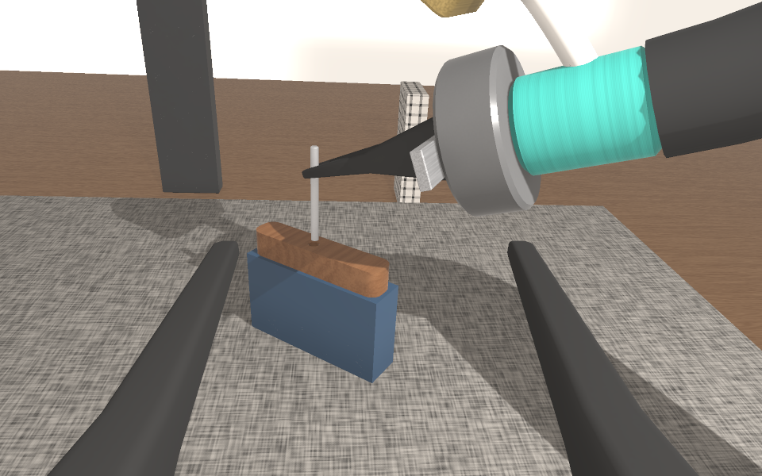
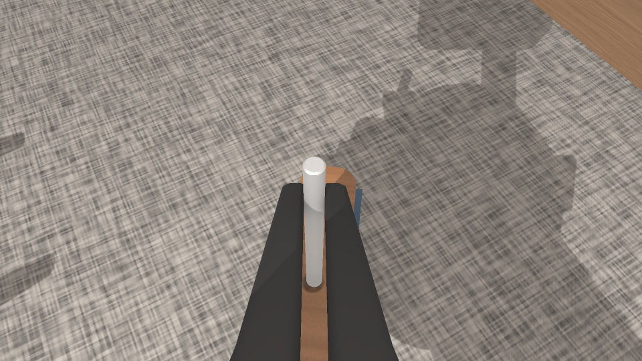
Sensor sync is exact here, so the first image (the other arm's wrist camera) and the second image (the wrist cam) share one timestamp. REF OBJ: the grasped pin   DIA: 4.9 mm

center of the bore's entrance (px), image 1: (313, 243)
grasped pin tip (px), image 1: (314, 239)
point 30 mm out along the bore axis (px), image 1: (313, 200)
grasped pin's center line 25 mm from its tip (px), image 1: (314, 203)
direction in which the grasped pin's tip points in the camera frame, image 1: [-0.05, 0.89, 0.45]
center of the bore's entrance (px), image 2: (312, 281)
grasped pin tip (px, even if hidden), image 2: (314, 280)
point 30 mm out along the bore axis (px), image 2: (312, 237)
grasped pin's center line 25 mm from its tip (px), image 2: (314, 243)
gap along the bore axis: 2.7 mm
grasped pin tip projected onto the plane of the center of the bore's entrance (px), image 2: (314, 283)
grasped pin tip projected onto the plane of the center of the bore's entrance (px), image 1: (314, 243)
